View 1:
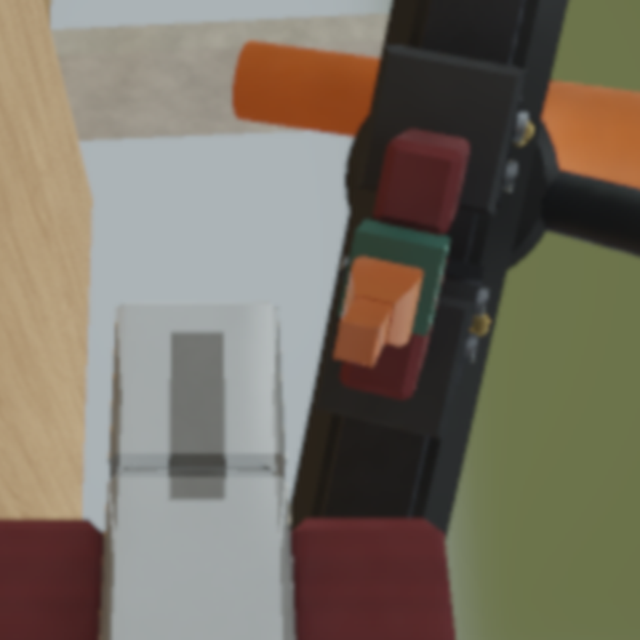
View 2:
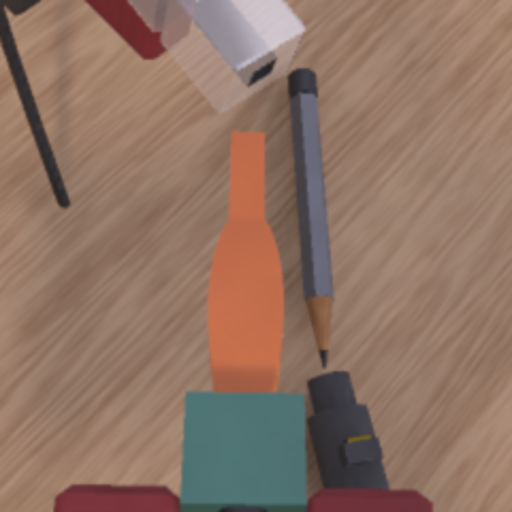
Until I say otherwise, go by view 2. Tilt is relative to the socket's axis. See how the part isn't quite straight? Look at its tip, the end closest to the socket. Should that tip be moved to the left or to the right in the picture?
Left
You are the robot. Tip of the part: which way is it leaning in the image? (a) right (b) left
a
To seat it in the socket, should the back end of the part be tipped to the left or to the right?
right
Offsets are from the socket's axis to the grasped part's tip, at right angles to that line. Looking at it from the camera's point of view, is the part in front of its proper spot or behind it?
front
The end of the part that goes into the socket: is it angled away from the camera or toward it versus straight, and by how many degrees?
Away from the camera, 34°
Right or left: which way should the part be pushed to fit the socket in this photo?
It should be pushed to the right.
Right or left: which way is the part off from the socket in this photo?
It's off to the left.
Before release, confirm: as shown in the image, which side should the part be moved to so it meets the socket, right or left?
Right
